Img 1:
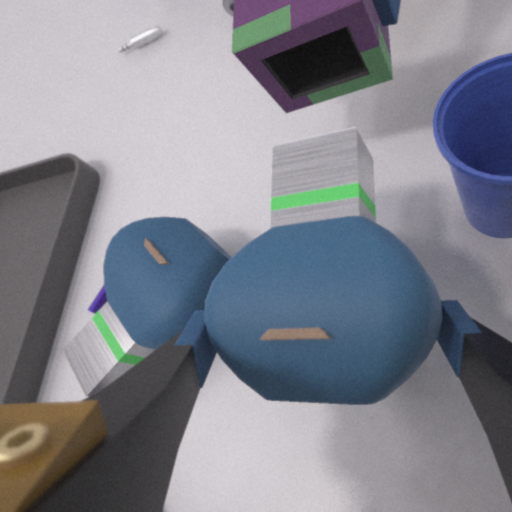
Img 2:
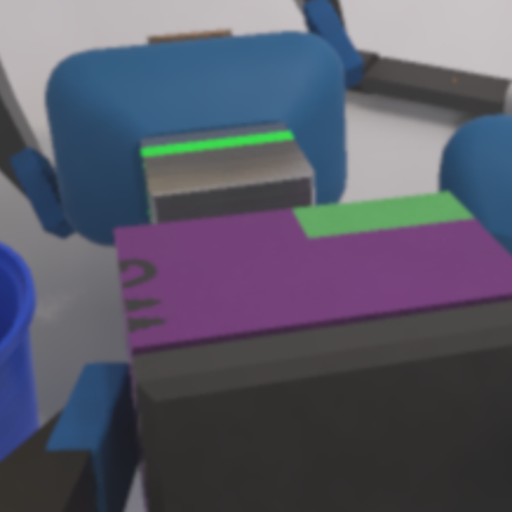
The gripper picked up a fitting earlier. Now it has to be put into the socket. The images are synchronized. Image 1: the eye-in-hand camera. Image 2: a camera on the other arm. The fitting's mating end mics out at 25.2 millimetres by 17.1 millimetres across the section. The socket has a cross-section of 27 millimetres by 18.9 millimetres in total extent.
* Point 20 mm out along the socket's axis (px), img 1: x=318, y=122
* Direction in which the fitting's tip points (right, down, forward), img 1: [-0.01, -0.97, 0.24]
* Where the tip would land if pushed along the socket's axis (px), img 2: x=279, y=331
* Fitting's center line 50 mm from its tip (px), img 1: x=325, y=319
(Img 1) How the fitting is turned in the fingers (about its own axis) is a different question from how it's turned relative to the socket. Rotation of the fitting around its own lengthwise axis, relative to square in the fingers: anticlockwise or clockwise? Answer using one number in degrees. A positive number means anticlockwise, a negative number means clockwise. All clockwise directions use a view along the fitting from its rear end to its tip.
22
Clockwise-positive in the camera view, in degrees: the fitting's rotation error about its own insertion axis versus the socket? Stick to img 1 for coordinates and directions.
2°
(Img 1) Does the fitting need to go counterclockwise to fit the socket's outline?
Yes
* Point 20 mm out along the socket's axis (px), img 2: x=259, y=257
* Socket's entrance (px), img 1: x=316, y=67
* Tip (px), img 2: x=238, y=234
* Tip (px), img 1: x=324, y=149
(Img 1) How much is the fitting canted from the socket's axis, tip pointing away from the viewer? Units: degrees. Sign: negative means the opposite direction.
-1
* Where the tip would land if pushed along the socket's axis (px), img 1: x=321, y=67
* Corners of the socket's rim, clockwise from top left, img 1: x=264, y=61, x=345, y=29, x=366, y=73, x=293, y=97
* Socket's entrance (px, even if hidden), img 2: x=290, y=326
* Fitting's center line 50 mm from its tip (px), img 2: x=201, y=132
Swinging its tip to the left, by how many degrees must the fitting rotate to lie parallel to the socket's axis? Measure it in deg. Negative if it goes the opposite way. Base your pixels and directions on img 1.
1
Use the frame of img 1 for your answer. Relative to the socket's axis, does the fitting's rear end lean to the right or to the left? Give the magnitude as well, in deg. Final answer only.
Left, 1 degree
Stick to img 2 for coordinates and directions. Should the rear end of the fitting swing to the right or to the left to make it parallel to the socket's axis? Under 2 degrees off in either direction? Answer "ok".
ok
